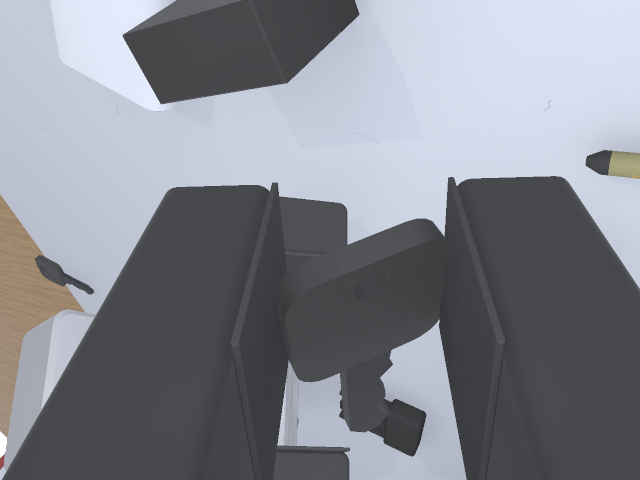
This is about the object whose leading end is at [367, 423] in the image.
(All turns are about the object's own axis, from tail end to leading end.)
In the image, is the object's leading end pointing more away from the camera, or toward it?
away
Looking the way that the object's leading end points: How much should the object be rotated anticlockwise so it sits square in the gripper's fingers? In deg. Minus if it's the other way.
-26
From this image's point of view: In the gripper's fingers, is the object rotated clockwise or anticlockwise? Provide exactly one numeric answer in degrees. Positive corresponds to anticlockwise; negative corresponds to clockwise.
+26
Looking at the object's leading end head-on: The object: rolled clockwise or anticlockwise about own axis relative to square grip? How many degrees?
clockwise, 26°
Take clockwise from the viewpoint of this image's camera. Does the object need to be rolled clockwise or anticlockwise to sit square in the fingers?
clockwise
